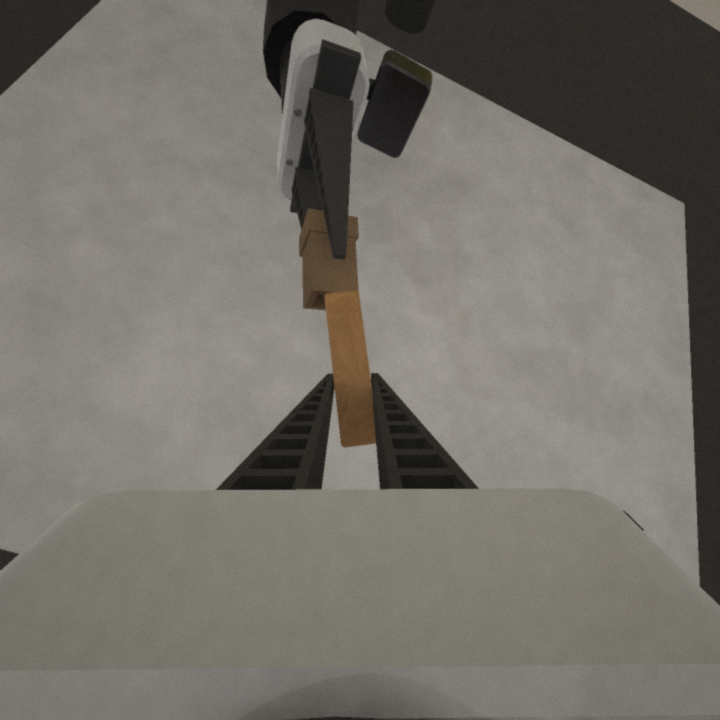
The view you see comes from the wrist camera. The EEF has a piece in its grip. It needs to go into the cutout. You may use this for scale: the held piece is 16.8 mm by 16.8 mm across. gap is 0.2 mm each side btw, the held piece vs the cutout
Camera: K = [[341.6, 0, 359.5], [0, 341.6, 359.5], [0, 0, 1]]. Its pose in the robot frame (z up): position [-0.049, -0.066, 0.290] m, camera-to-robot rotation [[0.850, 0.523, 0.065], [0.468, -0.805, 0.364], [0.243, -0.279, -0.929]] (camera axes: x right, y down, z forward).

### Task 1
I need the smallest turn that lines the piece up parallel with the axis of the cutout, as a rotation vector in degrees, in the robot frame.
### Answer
[0, 0, -4]
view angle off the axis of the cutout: 66°
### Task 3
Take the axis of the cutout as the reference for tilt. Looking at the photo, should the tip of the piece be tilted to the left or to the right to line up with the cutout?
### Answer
To the right.
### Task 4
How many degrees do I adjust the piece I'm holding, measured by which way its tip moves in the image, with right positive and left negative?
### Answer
4°
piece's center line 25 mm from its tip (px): (347, 345)
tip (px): (341, 297)
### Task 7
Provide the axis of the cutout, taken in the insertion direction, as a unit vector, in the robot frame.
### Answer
[-0.54, 0.84, 0.04]
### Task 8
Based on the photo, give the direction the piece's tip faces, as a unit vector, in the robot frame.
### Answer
[-0.60, 0.80, 0.04]
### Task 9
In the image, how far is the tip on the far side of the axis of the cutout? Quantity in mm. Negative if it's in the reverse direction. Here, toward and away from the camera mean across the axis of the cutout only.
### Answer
-14.6
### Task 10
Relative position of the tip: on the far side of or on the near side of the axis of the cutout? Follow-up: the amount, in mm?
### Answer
14.6 mm to the near side
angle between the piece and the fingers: 60°
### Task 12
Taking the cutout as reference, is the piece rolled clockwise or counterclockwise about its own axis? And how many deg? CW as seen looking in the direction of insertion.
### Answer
19° counterclockwise
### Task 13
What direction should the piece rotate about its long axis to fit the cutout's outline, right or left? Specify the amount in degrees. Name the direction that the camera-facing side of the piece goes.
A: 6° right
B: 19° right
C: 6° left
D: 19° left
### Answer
B
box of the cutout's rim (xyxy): [311, 294, 349, 309]
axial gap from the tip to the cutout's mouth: 4.2 mm
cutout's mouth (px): (329, 302)
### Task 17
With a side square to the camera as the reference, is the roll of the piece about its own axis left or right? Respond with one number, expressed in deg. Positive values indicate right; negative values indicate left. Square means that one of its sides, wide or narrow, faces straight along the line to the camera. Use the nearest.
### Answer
0
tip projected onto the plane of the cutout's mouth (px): (341, 290)
